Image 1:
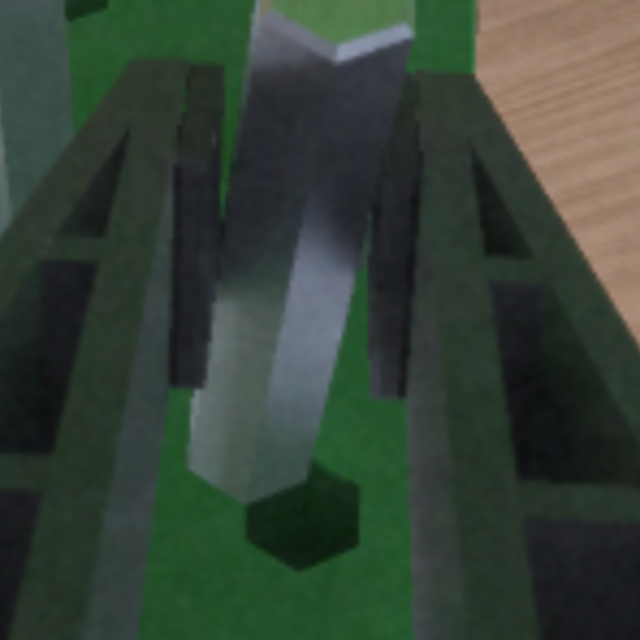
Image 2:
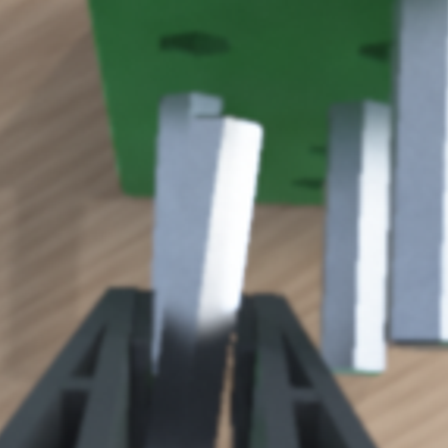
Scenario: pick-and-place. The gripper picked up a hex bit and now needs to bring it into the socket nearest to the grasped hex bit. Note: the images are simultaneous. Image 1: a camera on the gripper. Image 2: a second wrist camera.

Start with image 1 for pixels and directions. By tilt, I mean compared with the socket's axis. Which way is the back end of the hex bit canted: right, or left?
It's canted right.
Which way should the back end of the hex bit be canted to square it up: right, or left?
It should be canted left.
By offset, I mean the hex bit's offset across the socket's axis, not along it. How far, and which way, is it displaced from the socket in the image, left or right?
4 mm left
